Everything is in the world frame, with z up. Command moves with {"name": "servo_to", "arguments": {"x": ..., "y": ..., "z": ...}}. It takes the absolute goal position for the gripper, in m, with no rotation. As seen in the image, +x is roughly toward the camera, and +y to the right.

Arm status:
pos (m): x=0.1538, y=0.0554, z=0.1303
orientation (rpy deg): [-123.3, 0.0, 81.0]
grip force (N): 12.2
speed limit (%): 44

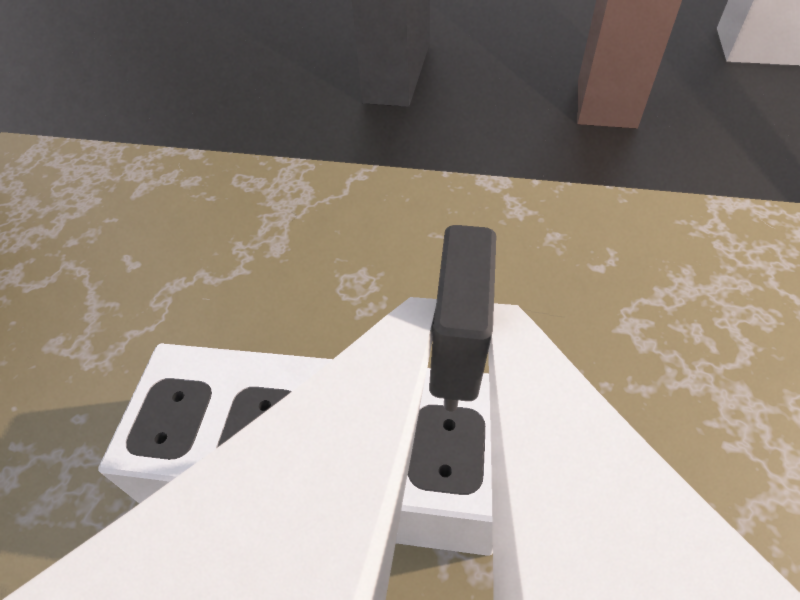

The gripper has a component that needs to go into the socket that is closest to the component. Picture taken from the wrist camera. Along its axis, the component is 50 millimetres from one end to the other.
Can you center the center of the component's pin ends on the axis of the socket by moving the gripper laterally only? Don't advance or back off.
{"name": "servo_to", "arguments": {"x": 0.1537, "y": 0.0551, "z": 0.1303}}
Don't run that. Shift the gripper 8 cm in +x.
{"name": "servo_to", "arguments": {"x": 0.2338, "y": 0.0554, "z": 0.1303}}
